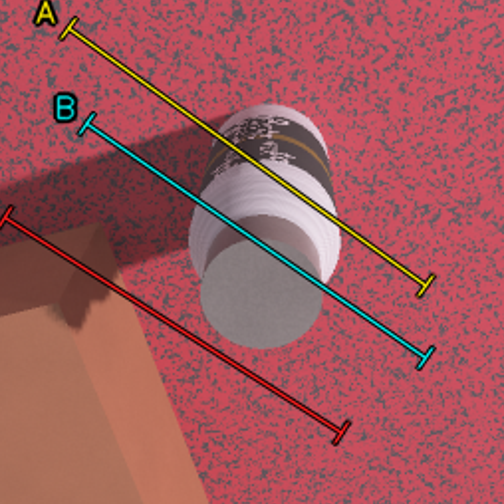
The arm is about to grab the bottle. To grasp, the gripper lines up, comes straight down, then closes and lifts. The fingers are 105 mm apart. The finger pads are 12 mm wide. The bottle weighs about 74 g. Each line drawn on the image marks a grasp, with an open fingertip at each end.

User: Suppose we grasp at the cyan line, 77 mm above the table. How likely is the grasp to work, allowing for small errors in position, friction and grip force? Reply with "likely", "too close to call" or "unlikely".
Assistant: likely
